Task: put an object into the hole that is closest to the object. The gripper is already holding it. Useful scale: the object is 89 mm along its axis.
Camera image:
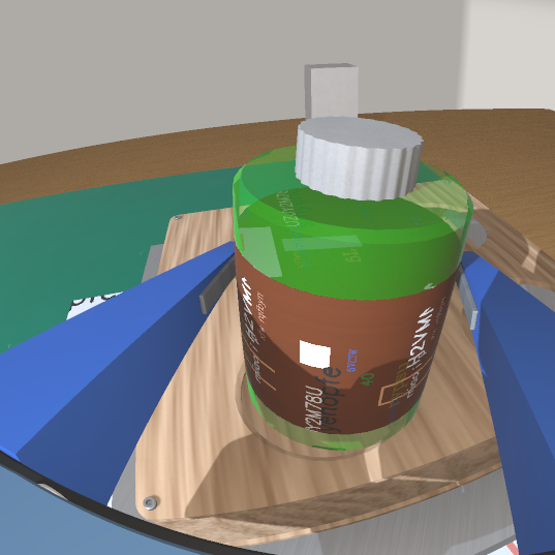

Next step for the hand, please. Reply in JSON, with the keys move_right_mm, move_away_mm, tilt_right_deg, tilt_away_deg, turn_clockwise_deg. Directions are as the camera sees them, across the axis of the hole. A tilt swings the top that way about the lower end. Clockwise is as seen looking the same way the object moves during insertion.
{"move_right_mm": -3.9, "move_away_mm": 3.6, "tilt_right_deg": -7, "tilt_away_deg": -1, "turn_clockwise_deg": 0}
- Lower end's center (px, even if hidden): (334,380)
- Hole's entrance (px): (324,381)
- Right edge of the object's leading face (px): (412,377)
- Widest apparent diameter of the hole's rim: 170 px
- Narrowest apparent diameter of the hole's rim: 130 px
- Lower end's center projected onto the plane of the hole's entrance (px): (335,388)
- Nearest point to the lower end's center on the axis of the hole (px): (323,374)
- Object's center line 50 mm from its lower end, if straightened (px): (325,267)
